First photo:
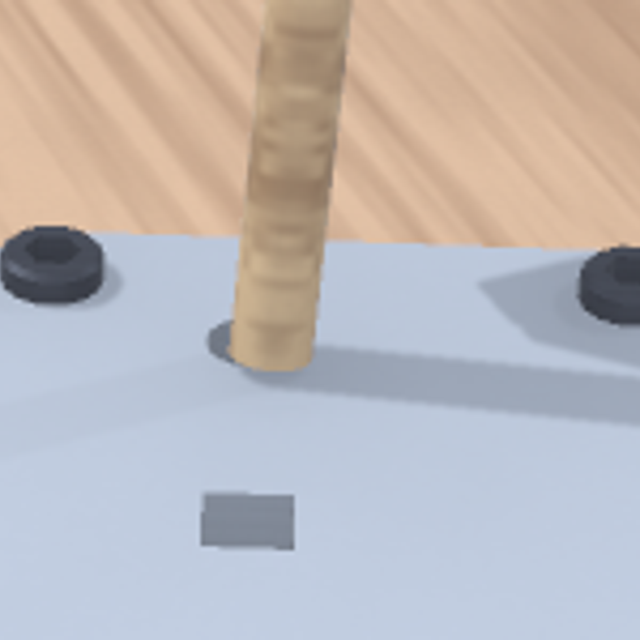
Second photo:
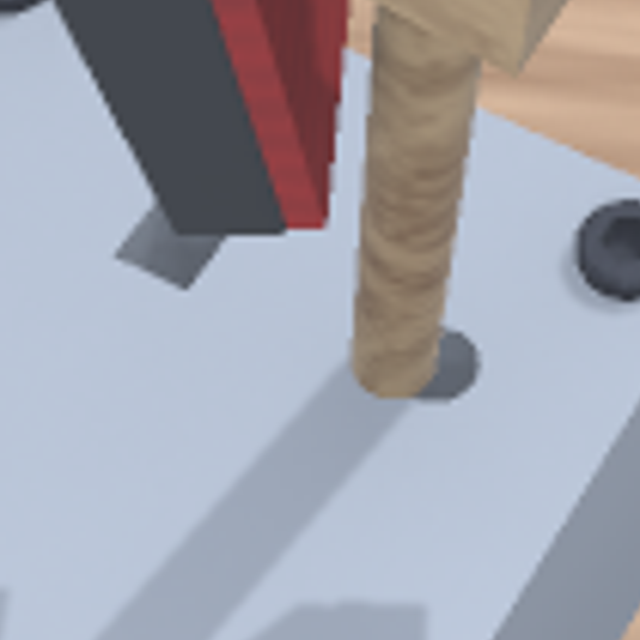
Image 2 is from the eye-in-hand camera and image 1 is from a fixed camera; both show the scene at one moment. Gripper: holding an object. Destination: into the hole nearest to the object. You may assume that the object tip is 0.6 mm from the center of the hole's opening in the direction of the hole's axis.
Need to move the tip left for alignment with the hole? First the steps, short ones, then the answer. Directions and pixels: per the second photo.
Tip at x=393, y=360, hole at x=436, y=364
Gap along the axis ≈ 0.6 mm
Pushed straight in, it lands at x=394, y=365
Its miss has a component of 41.3 px left
Scale that way ≈ 16.61 px/mm
Offset = 41.3 / 16.61 = 2.5 mm
Answer: No
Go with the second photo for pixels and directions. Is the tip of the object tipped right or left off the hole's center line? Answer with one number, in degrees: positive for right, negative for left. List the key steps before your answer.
Tip at x=393, y=360
30 mm back along its center line: x=418, y=131
If it were straight, that would be at x=342, y=65
The difference has a component of 65.3 px right
At about 20.33 px/mm, that's 65.3 / 20.33 = 3.2 mm
Its upper end leans asin(3.2 / 30) = 6° that way, so its tip points left
Answer: -6
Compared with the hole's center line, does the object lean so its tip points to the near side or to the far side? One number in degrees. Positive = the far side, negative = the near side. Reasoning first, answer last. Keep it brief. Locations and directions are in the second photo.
Tip at x=393, y=360
30 mm back along its center line: x=418, y=131
If it were straight, that would be at x=342, y=65
The difference has a component of 70.1 px to the near side
At about 16.24 px/mm, that's 70.1 / 16.24 = 4.3 mm
Its upper end leans asin(4.3 / 30) = 8° that way, so its tip points to the far side
Answer: 8
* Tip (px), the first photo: x=270, y=354
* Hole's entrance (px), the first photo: x=249, y=342
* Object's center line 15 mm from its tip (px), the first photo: x=295, y=117
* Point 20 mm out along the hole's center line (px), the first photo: x=266, y=49
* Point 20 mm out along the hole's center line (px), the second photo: x=409, y=182
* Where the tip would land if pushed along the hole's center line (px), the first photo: x=270, y=362
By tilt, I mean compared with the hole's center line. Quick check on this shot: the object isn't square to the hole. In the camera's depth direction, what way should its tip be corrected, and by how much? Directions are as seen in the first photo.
Away from the camera, 10°
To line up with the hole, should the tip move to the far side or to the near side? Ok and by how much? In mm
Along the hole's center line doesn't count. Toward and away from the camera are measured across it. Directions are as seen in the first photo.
2.1 mm to the far side
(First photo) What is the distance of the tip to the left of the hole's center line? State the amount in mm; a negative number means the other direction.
-1.3
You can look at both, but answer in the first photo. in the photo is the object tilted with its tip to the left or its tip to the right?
left
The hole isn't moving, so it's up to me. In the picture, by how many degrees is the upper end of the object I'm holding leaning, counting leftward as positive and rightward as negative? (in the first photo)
-2°
